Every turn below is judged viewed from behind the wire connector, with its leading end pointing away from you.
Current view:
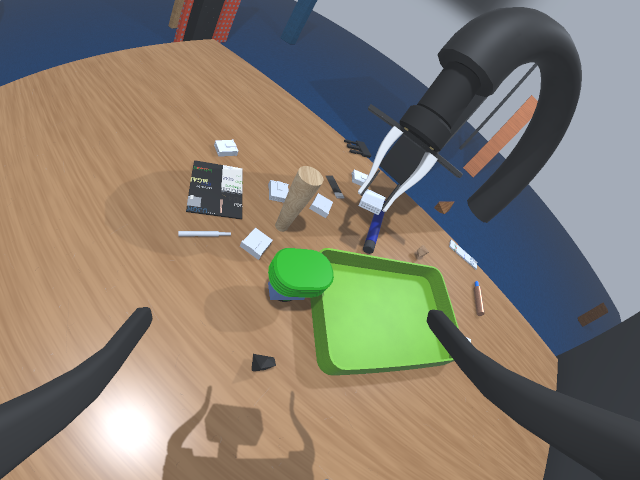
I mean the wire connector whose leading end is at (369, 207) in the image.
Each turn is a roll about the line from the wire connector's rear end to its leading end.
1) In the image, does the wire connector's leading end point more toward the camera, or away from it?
Toward
